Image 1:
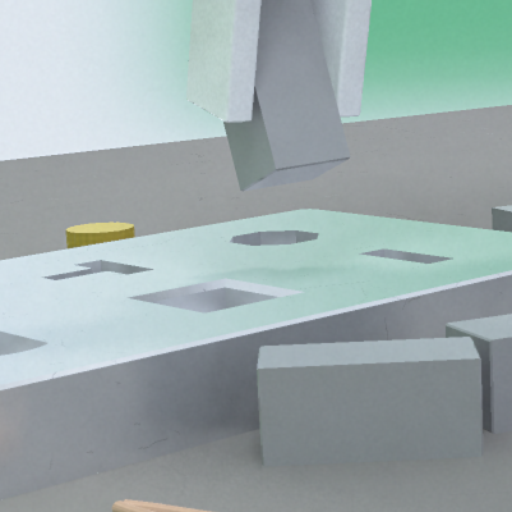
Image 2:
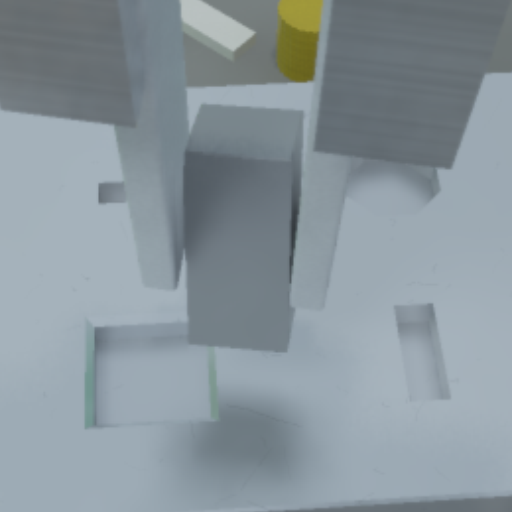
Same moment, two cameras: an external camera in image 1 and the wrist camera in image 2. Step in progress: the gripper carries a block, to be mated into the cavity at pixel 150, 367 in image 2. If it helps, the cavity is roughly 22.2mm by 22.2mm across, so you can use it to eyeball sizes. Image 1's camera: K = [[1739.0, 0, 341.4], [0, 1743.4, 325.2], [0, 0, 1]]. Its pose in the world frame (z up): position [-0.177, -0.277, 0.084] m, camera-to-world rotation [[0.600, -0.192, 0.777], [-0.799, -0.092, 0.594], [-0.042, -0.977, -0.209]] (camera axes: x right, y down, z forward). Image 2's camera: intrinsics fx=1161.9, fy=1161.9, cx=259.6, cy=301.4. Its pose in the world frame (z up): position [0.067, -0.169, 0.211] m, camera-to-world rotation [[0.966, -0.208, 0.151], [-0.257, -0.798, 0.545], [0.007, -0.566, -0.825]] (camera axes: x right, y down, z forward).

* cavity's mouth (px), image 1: (215, 294)
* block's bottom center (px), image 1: (295, 175)
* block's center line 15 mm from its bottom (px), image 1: (277, 103)
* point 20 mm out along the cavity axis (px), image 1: (209, 194)
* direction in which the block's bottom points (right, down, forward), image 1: [0.25, 0.97, -0.07]
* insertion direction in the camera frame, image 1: [0.04, 0.98, 0.21]
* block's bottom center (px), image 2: (244, 320)
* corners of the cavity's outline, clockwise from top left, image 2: (93, 322), (205, 316), (210, 414), (92, 421)
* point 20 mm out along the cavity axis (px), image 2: (142, 309)
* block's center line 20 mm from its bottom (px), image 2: (244, 224)
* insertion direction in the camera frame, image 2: [-0.01, 0.57, 0.82]
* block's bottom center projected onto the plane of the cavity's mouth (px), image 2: (245, 383)
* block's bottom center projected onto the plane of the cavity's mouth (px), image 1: (300, 283)

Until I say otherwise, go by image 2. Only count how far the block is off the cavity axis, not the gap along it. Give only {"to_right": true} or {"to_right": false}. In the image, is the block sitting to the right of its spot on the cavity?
{"to_right": true}

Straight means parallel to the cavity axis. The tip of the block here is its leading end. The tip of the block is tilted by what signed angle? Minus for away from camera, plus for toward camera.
+20°

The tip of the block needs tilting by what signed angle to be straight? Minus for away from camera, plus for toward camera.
-20°

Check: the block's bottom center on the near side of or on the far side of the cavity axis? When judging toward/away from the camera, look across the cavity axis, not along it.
near side

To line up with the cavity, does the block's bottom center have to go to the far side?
yes

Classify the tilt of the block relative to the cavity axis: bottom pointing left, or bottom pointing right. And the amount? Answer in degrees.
2° left

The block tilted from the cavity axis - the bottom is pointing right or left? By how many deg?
2° left

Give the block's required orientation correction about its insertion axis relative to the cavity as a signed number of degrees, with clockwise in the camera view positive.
-12°
